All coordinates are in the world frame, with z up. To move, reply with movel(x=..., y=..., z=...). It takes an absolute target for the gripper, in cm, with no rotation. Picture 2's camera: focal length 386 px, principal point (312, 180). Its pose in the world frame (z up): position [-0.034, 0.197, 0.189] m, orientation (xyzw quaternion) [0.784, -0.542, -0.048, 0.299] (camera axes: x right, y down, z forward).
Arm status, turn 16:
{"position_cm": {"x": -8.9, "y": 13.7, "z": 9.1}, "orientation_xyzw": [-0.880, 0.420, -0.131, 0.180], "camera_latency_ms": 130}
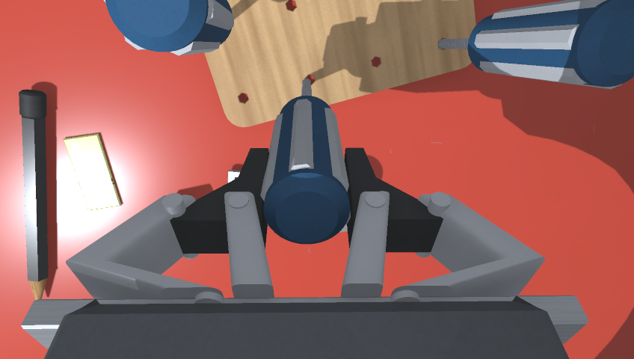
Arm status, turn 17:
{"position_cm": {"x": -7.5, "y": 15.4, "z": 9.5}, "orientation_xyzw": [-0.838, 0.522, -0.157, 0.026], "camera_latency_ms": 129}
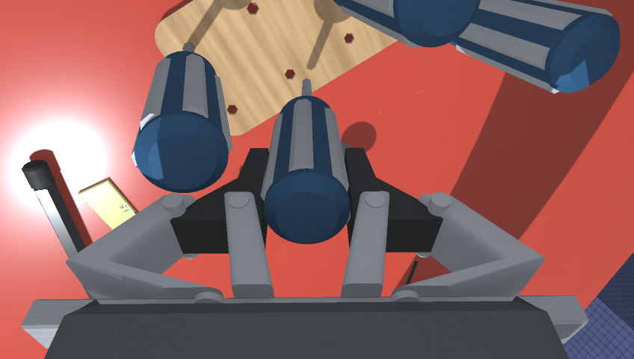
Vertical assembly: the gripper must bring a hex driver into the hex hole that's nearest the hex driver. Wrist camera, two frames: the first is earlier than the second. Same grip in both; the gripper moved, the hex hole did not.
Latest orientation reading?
[-0.838, 0.522, -0.157, 0.026]
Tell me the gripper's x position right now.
-7.5
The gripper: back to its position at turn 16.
movel(x=-8.9, y=13.7, z=9.1)
